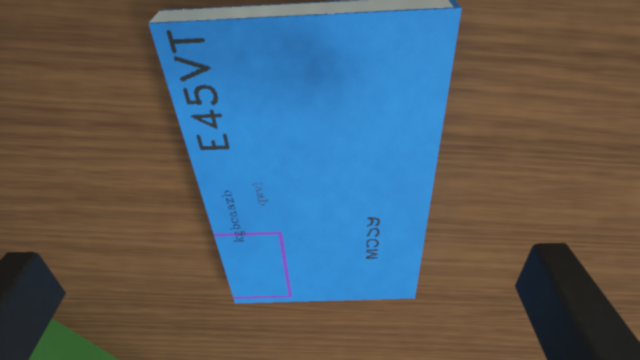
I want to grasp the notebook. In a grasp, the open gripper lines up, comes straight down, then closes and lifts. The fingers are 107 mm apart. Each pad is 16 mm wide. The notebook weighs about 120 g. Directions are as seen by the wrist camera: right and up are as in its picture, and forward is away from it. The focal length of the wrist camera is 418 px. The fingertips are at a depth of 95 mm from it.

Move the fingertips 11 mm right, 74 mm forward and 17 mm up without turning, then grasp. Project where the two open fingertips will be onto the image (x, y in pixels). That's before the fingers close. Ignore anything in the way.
(197, 191) and (461, 186)

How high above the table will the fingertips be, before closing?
6 mm

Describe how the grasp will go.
It's held firmly, and lifts cleanly.

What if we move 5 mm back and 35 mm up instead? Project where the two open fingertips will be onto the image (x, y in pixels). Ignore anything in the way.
(37, 117) and (534, 105)
